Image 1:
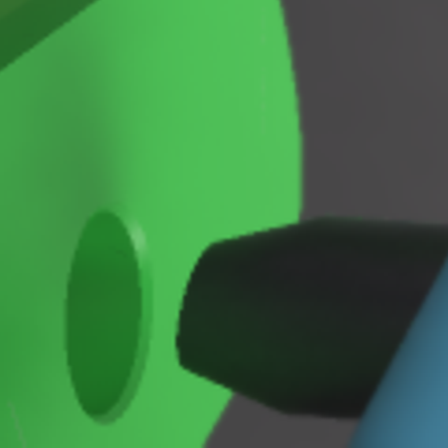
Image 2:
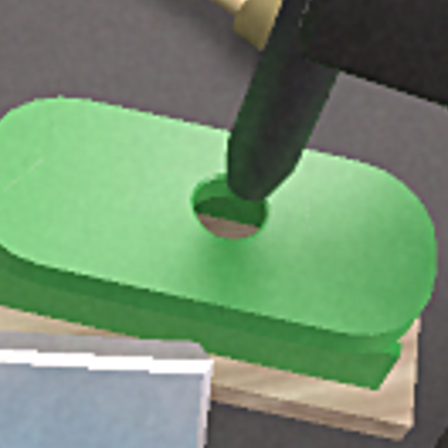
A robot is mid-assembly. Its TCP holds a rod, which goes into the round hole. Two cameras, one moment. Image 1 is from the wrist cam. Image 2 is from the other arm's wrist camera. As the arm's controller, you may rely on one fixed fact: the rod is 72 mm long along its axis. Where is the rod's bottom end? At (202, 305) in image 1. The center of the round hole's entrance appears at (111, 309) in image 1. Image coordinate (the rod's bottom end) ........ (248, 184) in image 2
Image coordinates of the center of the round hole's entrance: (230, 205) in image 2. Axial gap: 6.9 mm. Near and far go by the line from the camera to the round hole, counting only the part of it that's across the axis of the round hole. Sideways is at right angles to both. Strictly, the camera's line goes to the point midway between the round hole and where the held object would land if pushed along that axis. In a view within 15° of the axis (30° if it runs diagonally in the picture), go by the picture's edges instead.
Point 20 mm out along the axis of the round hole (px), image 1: (397, 257)
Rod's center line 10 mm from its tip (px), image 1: (345, 315)
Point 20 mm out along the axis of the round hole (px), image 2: (254, 135)
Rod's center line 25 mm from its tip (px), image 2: (296, 72)
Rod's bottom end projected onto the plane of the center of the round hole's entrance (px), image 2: (240, 207)
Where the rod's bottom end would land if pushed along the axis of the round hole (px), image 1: (101, 323)

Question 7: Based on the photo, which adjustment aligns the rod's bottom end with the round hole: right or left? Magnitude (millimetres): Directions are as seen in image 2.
Left, 2 mm

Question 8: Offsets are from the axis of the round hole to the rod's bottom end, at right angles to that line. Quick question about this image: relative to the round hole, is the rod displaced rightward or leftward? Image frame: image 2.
It's displaced rightward.

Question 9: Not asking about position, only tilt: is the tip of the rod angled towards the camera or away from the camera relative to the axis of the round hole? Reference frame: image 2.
Towards

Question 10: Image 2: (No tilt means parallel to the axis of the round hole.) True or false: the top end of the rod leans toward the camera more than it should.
False

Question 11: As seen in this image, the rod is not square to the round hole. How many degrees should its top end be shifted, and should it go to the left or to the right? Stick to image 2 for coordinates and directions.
4 degrees, to the left

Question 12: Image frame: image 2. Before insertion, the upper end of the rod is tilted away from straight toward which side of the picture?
Right
